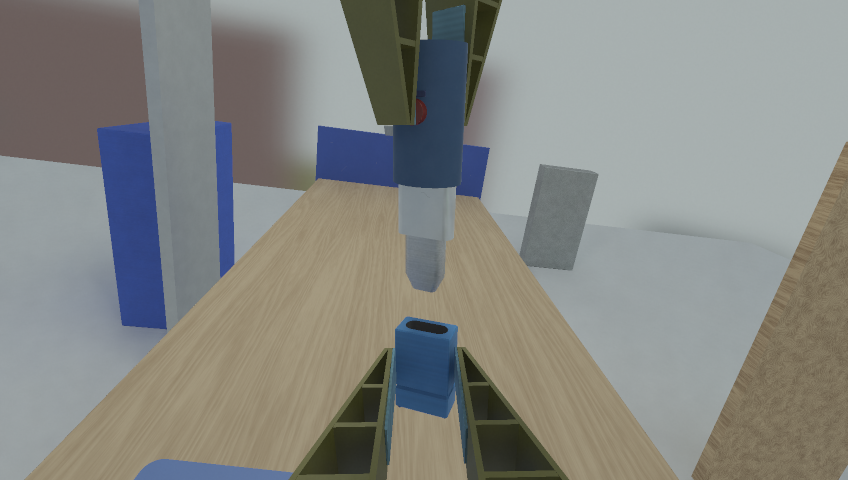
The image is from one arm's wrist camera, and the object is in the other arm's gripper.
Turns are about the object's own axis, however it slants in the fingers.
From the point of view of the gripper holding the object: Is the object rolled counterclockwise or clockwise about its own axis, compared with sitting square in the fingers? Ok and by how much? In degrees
18° counterclockwise
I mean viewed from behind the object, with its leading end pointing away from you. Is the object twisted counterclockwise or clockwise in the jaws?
Counterclockwise
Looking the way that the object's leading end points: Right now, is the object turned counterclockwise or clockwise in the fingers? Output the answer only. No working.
Counterclockwise
